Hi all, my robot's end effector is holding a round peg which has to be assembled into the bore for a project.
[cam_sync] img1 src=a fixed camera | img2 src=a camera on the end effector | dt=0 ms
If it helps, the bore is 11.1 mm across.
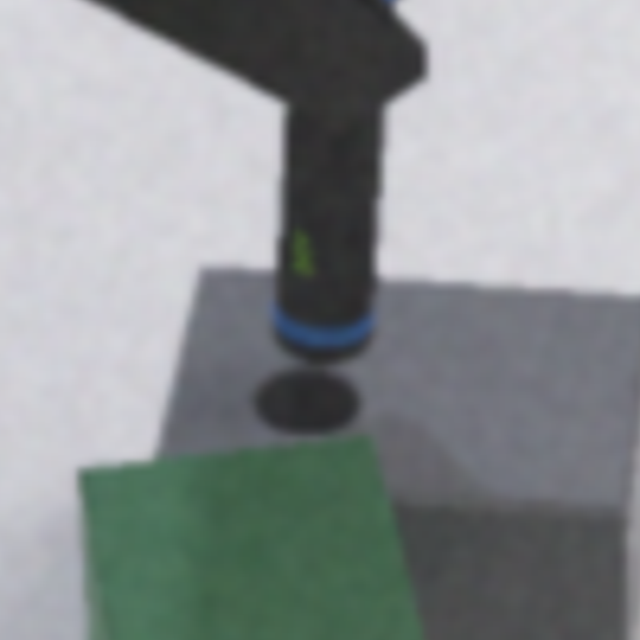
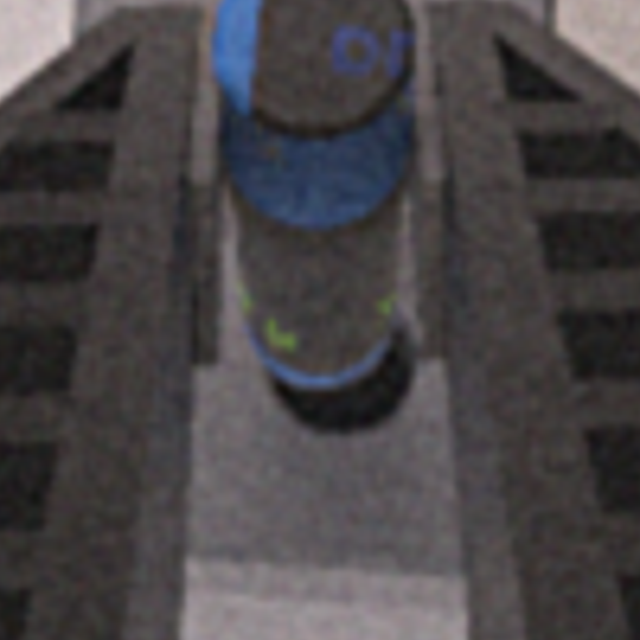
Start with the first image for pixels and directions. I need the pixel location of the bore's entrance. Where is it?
(308, 400)

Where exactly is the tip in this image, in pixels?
(322, 337)

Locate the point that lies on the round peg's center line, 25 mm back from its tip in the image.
(333, 147)

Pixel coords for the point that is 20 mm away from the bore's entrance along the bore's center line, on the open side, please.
(304, 250)

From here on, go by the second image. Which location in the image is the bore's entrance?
(343, 356)

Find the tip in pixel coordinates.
(319, 318)

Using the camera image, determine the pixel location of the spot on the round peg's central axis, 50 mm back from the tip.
(315, 108)

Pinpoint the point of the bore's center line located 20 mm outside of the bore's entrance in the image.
(344, 309)

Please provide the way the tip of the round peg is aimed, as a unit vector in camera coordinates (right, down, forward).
[-0.02, 0.44, 0.90]

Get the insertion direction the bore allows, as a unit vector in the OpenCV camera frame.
[-0.02, 0.39, 0.92]

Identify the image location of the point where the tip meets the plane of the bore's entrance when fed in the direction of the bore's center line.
(320, 334)

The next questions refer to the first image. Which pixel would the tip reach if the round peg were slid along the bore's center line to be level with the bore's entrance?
(323, 390)

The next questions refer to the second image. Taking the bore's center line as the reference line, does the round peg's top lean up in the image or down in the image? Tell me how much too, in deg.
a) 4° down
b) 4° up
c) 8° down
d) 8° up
b

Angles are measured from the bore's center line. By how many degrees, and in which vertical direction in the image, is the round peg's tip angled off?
4° down

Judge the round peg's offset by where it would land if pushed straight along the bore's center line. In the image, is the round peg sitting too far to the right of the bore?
No

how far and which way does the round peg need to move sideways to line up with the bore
1.8 mm right

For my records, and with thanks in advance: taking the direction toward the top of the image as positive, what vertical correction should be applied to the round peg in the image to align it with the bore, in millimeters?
-1.5 mm

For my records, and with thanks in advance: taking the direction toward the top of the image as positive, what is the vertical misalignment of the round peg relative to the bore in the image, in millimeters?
+1.5 mm
